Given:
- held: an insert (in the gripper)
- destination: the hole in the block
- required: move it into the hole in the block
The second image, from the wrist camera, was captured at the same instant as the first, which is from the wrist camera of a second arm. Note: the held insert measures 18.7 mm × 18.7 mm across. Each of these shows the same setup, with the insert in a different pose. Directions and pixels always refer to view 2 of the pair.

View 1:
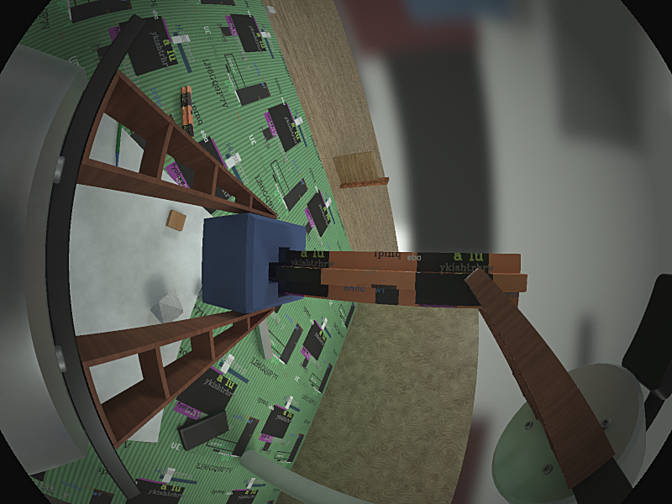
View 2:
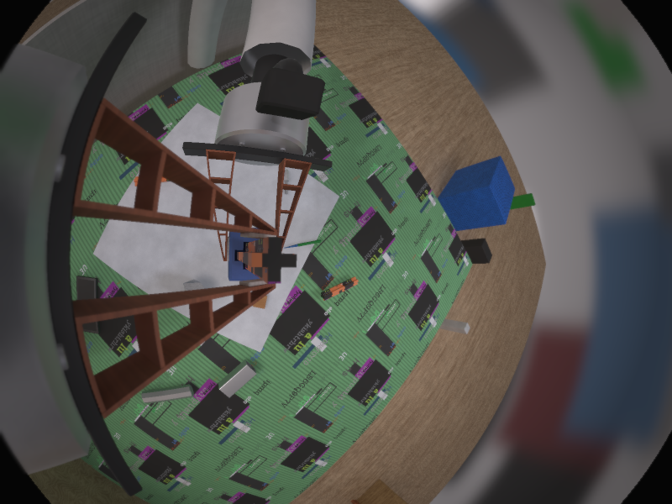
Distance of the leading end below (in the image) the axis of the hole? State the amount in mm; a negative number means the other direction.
0.0

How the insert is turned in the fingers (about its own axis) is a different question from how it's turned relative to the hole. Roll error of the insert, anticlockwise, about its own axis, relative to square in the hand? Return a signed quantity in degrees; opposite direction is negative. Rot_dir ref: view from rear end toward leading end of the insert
0

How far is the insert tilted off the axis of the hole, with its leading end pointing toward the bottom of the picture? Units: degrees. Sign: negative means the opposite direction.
0

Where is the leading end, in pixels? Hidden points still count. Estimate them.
(248, 255)

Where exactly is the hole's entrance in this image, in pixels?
(248, 255)

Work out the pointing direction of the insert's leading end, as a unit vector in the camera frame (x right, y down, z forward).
[-0.47, -0.01, 0.89]

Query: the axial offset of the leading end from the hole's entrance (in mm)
2.4

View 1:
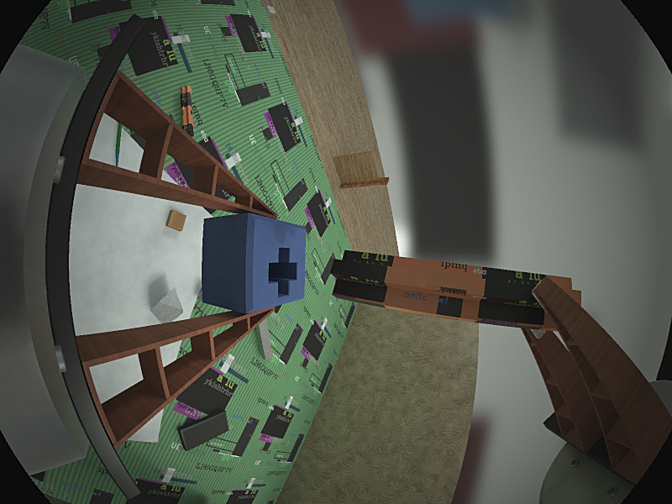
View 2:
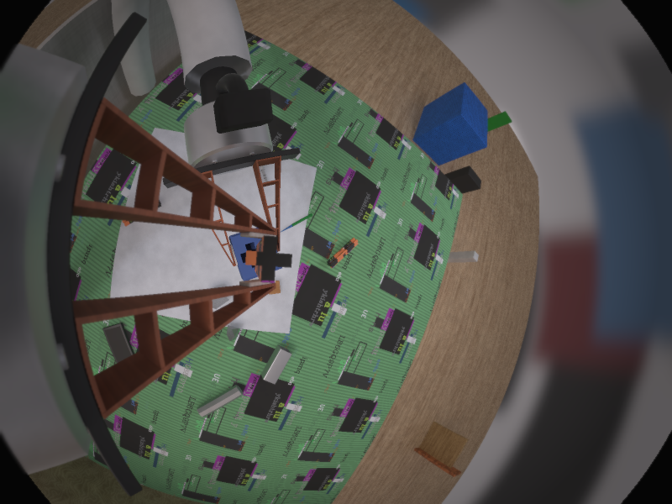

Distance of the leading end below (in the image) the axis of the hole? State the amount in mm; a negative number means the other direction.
2.1

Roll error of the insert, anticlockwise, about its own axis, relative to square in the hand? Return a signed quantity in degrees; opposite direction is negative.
-3

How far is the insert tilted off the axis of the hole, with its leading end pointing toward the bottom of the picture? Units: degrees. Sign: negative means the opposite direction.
2

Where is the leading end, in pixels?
(258, 258)

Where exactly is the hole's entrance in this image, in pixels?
(253, 254)

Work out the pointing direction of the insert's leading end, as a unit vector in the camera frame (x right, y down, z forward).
[-0.36, 0.02, 0.93]

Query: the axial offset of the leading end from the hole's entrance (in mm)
25.7

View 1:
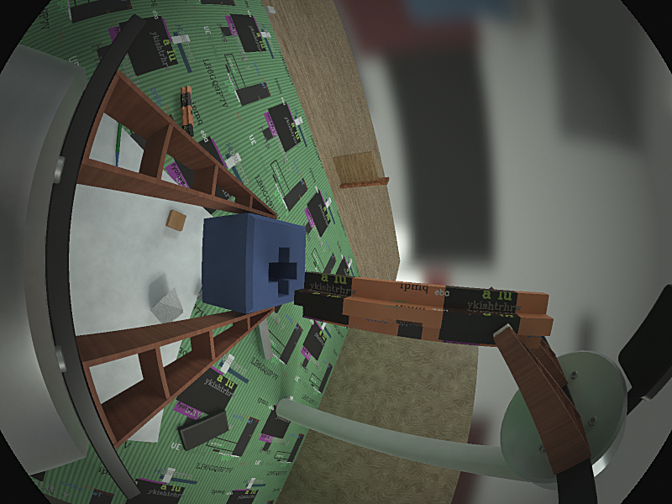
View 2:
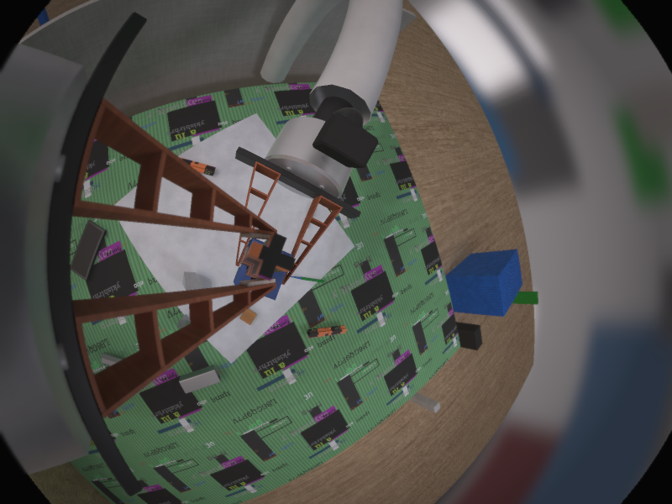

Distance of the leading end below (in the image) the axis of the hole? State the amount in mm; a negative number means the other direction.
-4.0

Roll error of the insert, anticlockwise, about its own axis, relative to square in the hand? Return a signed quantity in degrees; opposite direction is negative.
-21

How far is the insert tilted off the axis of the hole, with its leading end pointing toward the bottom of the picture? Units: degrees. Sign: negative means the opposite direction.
4

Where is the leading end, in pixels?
(252, 264)

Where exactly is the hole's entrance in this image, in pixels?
(259, 269)

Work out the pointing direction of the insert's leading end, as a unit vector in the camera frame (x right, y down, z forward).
[-0.43, 0.09, 0.90]

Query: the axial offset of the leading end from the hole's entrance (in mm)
12.3
